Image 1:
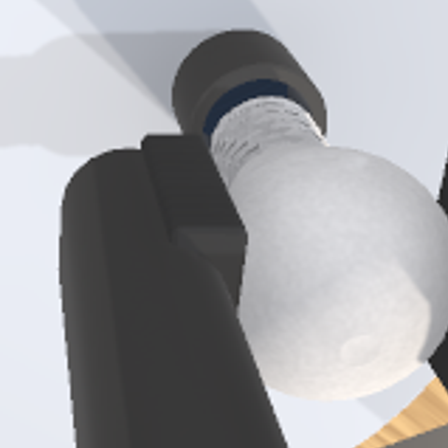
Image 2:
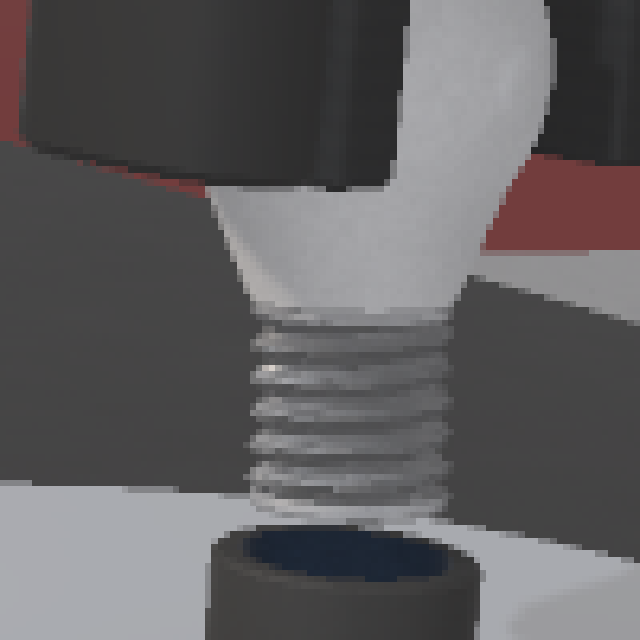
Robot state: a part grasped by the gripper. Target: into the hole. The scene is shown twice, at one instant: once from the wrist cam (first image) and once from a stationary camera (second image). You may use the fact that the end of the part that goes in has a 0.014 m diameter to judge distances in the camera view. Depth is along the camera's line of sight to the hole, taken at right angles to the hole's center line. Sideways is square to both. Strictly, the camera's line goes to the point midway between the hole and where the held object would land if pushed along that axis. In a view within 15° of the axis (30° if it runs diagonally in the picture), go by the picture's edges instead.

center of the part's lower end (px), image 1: x=262, y=143
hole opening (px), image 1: x=257, y=131
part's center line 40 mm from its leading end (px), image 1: x=349, y=329
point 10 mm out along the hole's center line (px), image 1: x=275, y=162
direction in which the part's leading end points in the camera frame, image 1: [0.00, -0.55, 0.84]
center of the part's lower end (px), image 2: x=348, y=505
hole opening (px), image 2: x=346, y=554
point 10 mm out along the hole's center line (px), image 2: x=357, y=407
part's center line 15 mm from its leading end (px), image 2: x=352, y=284
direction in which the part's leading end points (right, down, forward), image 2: [-0.02, 1.00, -0.01]
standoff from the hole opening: 3.2 mm
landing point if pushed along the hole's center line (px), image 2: x=344, y=553
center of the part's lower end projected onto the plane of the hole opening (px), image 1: x=256, y=133
